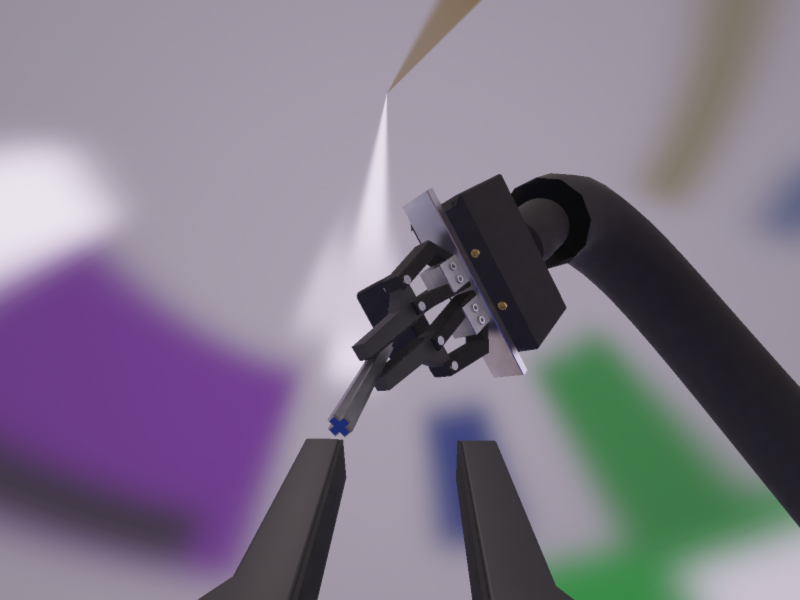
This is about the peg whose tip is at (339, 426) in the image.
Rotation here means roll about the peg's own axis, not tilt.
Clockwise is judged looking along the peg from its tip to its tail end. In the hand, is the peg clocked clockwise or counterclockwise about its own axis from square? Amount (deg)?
counterclockwise, 15°
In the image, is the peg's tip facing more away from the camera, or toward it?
toward
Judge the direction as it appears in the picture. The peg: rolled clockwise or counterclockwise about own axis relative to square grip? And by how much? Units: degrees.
counterclockwise, 15°
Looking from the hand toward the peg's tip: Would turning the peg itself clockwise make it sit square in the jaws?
no
